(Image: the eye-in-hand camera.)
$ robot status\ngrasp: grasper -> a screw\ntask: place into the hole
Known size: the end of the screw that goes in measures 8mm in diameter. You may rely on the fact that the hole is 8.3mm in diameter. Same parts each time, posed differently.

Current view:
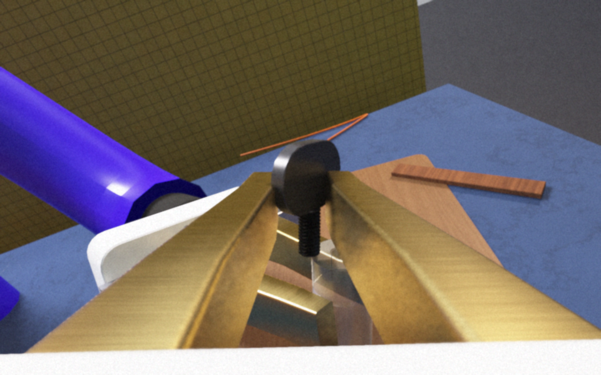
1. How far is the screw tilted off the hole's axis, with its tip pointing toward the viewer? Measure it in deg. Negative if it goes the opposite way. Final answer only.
3
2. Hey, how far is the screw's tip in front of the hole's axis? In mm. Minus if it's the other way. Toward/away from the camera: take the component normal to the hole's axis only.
2.8
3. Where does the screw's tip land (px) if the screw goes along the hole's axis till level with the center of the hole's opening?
(309, 257)
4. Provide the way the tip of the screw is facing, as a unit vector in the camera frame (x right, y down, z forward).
[0.01, 0.96, 0.27]

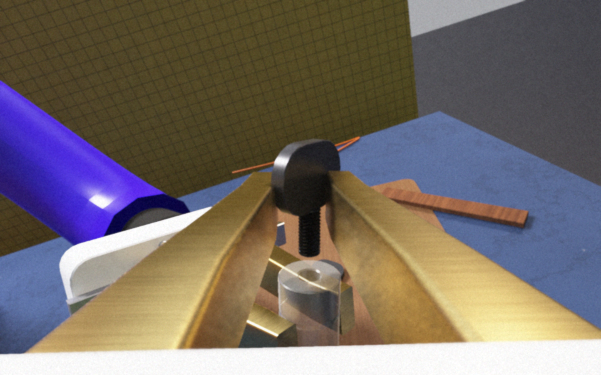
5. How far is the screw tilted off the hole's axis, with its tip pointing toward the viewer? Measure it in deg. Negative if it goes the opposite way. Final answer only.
0
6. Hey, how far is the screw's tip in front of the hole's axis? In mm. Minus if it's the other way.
0.0
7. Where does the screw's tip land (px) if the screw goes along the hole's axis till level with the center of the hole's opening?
(309, 274)
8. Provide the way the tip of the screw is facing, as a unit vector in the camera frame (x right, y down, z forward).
[0.01, 0.96, 0.27]

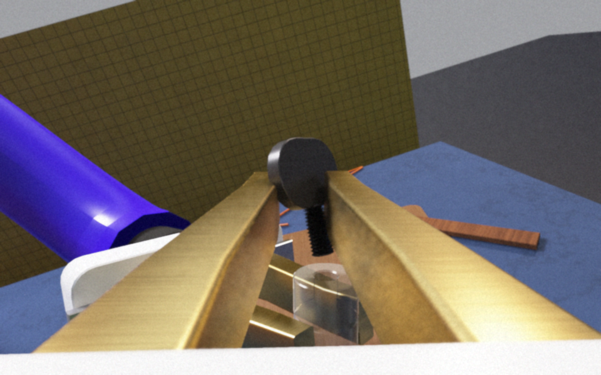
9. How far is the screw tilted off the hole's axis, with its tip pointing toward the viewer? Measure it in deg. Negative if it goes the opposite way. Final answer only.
9
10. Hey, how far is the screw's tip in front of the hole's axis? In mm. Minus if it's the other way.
1.1
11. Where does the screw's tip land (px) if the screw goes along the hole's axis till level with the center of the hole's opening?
(323, 276)
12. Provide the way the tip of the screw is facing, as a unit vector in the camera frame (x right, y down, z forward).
[0.20, 0.98, -0.02]

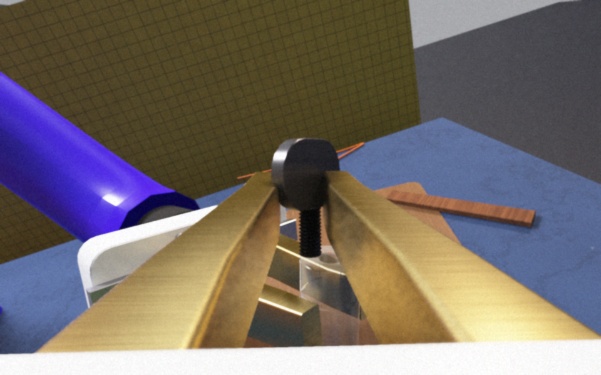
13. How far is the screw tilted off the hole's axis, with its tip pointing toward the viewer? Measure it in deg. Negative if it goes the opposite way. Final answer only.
8
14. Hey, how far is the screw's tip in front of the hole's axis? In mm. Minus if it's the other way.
7.8
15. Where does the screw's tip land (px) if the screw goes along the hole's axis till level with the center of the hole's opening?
(310, 267)
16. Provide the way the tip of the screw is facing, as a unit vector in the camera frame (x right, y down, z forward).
[0.02, 1.00, 0.10]

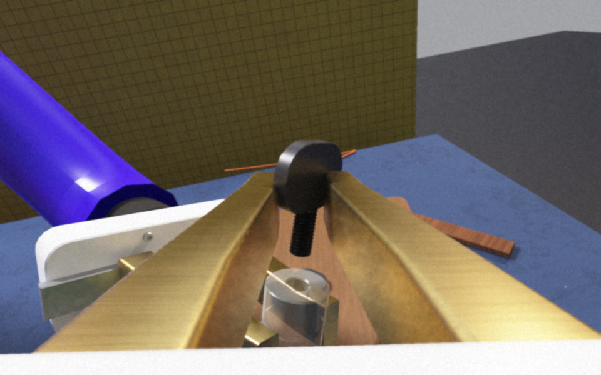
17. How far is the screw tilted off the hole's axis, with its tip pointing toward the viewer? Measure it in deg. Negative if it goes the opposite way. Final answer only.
0
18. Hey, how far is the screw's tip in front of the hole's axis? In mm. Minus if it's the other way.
-3.5
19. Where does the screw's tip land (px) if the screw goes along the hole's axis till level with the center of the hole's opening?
(296, 278)
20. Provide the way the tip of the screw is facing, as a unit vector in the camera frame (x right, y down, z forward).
[-0.13, 0.96, 0.25]

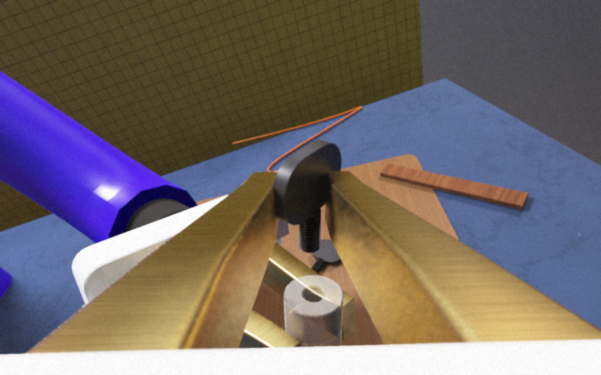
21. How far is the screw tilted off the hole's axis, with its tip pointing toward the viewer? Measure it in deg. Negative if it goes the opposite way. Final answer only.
-8
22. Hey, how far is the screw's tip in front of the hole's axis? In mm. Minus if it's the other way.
-4.9
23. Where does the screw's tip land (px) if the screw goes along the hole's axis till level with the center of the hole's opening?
(310, 285)
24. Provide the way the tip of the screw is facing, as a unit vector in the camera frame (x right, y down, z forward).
[0.02, 0.85, 0.53]

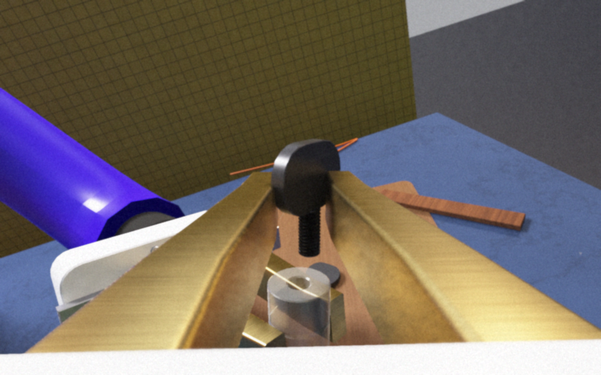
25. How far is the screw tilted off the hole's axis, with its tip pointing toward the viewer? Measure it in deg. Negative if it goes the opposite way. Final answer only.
0
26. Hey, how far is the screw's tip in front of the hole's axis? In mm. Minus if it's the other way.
-1.9
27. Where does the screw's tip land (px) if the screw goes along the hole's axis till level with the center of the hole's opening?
(309, 279)
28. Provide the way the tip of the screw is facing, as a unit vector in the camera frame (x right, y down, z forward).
[0.01, 0.96, 0.27]
